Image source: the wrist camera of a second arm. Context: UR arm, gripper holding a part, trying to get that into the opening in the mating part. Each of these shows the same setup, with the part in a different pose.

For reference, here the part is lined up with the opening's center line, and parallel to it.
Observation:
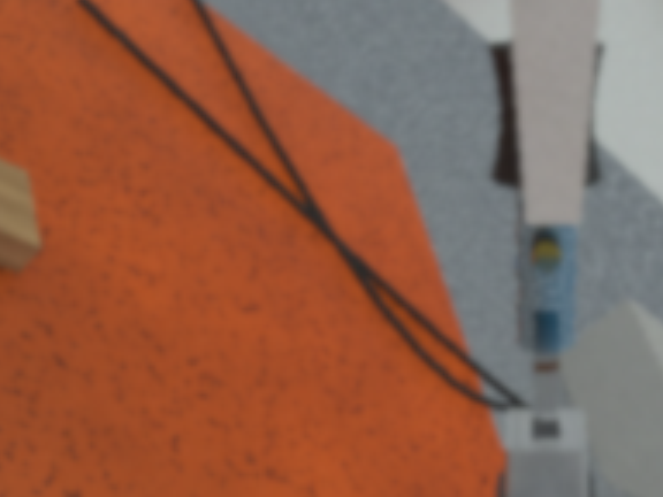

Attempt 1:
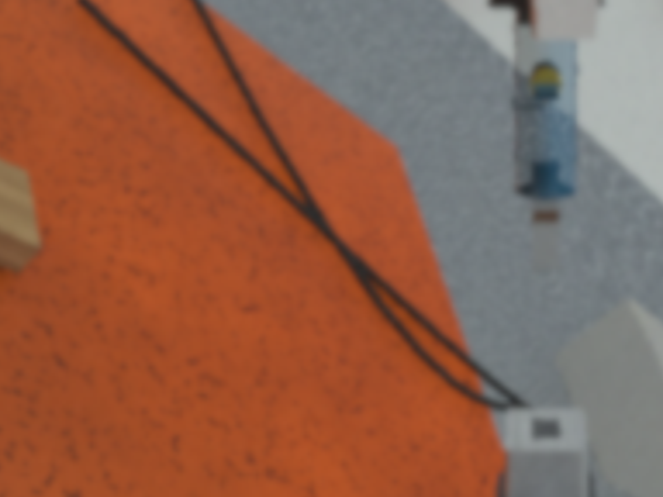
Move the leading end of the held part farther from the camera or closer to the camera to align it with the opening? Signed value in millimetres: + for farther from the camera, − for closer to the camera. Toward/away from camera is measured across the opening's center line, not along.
0
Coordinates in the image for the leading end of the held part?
(545, 264)

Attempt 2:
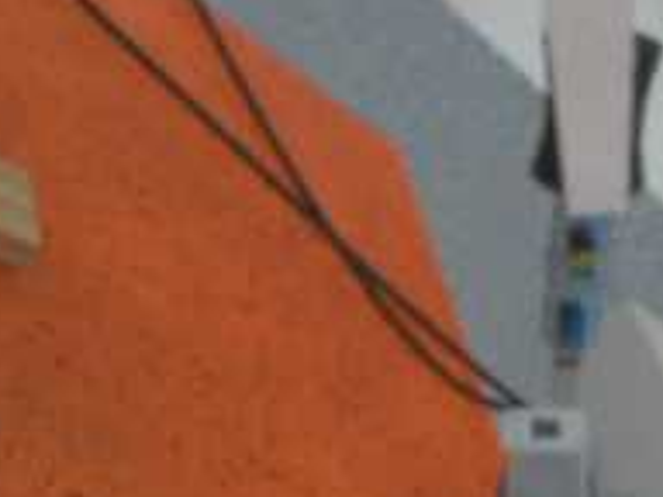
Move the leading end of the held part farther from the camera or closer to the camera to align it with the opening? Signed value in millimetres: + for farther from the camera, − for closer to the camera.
0
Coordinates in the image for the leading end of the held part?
(562, 395)

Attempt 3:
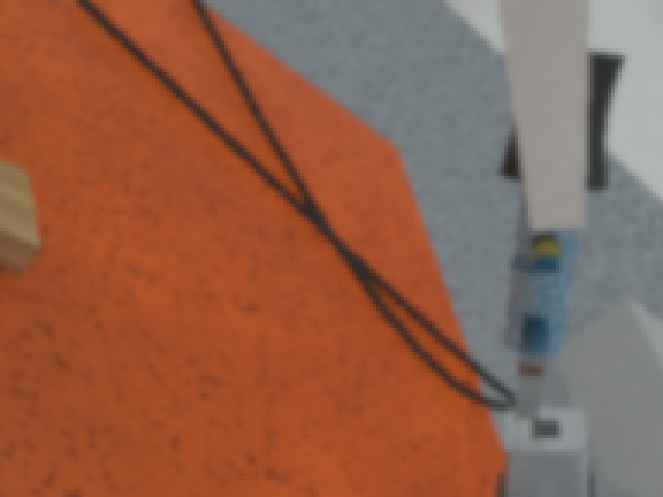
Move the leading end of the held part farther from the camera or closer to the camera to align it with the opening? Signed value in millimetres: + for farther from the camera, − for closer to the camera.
2
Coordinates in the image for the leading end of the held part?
(525, 412)

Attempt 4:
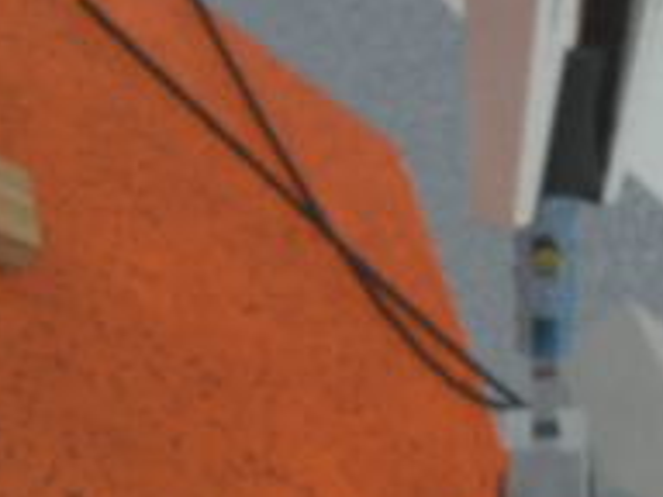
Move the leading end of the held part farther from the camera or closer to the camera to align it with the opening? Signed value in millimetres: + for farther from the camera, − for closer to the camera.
0
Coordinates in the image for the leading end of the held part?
(544, 412)

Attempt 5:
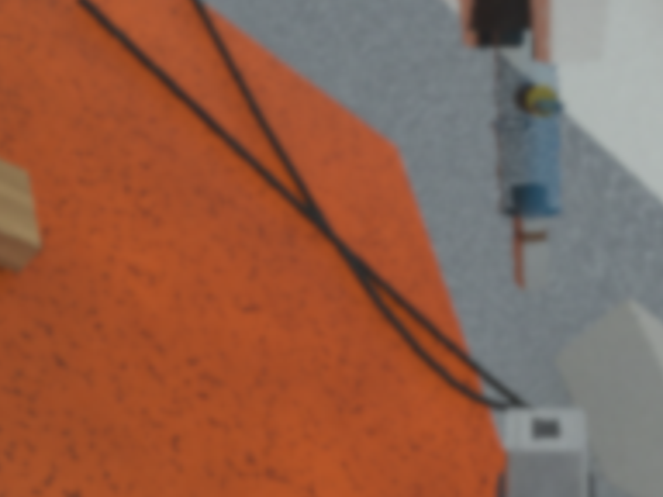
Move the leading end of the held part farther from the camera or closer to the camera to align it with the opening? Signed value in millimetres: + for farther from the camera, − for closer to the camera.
1
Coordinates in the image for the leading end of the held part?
(531, 286)

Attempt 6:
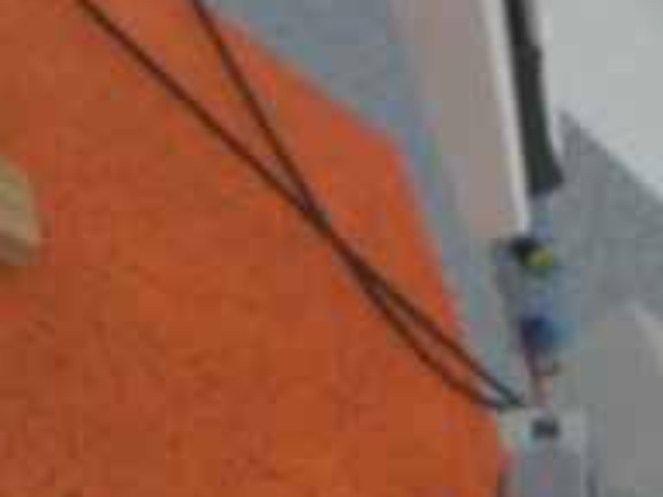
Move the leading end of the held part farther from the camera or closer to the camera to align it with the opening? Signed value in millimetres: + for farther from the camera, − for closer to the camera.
-1
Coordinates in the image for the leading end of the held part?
(553, 409)

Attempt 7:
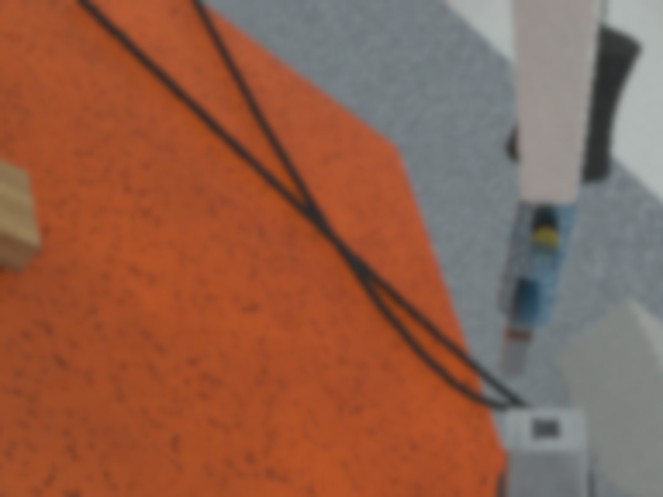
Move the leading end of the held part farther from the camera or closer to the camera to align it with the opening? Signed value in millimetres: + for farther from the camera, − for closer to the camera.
-8
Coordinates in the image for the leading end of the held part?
(510, 368)
